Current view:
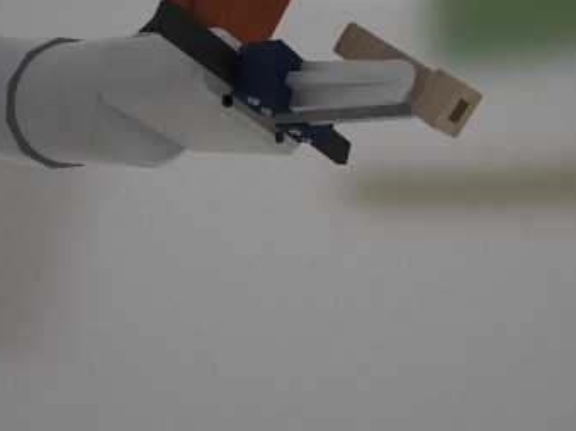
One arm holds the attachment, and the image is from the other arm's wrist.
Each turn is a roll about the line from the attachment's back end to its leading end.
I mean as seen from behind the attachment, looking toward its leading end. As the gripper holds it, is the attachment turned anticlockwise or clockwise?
Clockwise
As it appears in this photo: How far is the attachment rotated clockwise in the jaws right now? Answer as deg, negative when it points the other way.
-11
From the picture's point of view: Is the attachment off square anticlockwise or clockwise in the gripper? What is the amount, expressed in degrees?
11° anticlockwise
